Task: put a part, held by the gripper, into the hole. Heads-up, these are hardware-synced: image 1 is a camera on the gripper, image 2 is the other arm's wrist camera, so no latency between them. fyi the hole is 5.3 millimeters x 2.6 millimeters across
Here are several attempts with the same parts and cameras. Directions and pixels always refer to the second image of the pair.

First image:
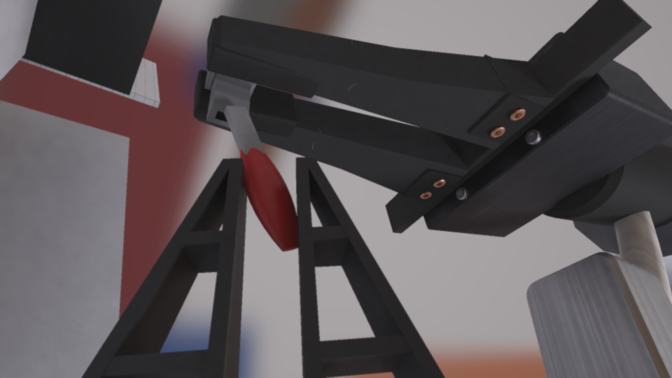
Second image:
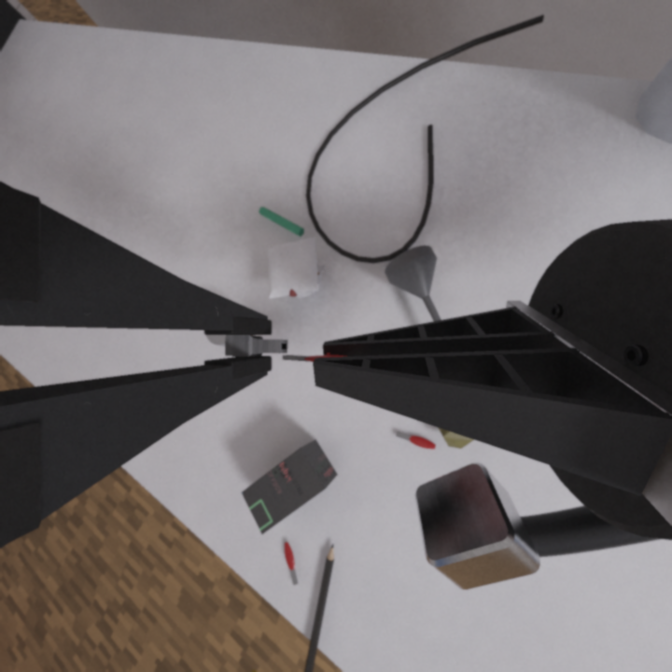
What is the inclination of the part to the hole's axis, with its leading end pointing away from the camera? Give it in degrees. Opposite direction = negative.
+21.4
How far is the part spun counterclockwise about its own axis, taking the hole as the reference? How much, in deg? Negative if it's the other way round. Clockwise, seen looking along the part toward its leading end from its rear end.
+0.9
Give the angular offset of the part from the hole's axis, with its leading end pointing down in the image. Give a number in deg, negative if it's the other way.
-1.1
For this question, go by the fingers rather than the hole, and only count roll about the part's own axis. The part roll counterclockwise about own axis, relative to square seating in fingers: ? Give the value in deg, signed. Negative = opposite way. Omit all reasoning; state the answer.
-25.9
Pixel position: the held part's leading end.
[286, 357]
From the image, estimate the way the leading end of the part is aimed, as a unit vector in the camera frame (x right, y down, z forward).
[-0.84, 0.00, 0.54]

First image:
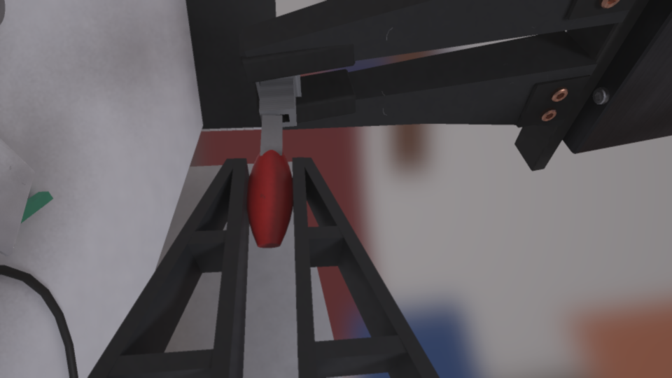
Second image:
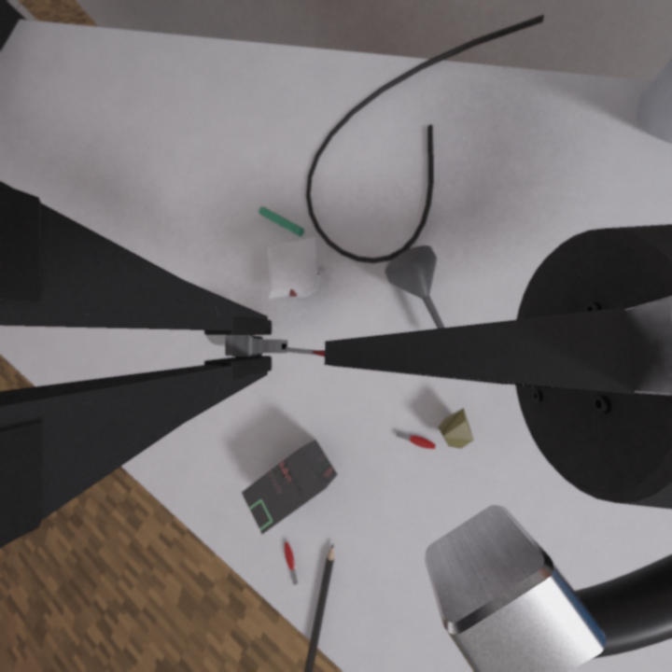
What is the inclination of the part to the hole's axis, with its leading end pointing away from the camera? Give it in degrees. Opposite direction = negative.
+0.1
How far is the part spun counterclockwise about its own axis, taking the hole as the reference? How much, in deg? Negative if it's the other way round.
-5.5
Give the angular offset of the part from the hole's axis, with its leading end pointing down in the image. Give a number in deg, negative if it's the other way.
-4.3
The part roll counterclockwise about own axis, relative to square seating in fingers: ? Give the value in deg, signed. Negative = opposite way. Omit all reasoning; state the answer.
0.0
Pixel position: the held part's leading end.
[287, 349]
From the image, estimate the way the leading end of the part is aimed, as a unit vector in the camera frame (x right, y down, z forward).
[-0.98, -0.08, 0.20]

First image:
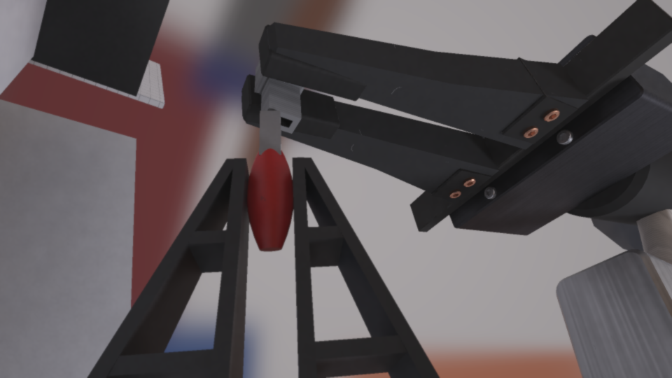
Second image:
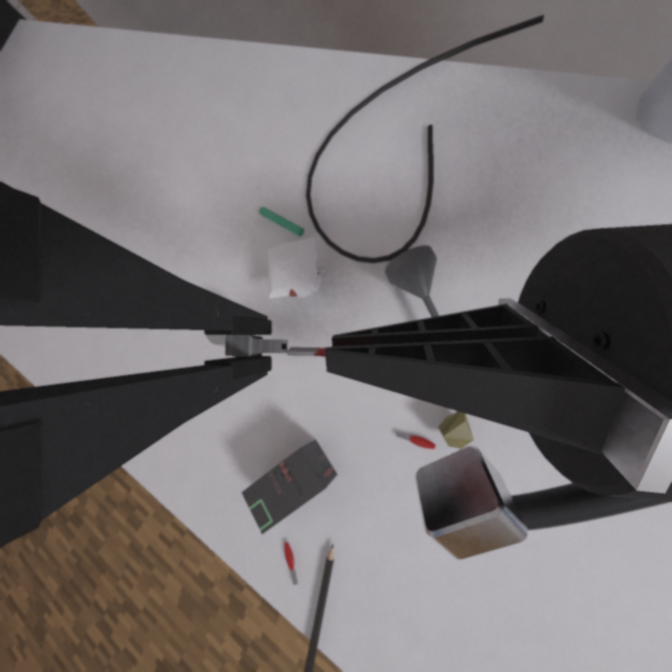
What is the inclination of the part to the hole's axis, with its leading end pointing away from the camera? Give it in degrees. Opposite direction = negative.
+0.8
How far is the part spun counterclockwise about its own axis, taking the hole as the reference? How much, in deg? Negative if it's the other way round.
+24.9
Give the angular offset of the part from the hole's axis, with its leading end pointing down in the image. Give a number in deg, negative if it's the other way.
0.0
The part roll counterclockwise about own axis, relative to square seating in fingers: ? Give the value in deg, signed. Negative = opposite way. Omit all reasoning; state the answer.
0.0
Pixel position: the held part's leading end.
[289, 351]
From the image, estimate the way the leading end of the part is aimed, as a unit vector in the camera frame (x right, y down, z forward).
[-0.98, -0.01, 0.21]
